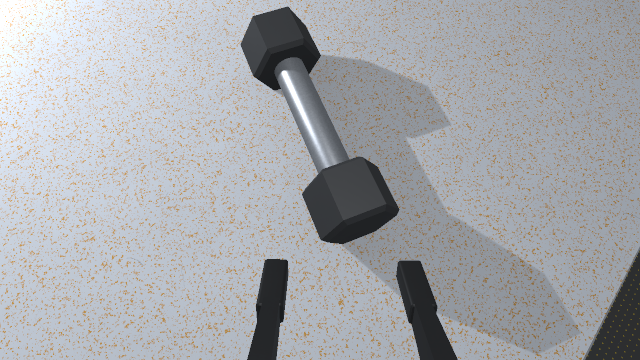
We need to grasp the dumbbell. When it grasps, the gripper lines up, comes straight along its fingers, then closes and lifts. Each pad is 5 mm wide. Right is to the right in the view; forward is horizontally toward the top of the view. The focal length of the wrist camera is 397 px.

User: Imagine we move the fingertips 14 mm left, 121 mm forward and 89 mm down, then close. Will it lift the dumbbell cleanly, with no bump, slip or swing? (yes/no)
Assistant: no

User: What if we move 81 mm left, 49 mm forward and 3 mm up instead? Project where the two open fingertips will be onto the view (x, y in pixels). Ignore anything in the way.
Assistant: [92, 146] and [190, 147]

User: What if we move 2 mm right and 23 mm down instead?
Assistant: [295, 279] and [390, 279]

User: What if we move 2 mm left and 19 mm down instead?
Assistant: [285, 277] and [382, 278]
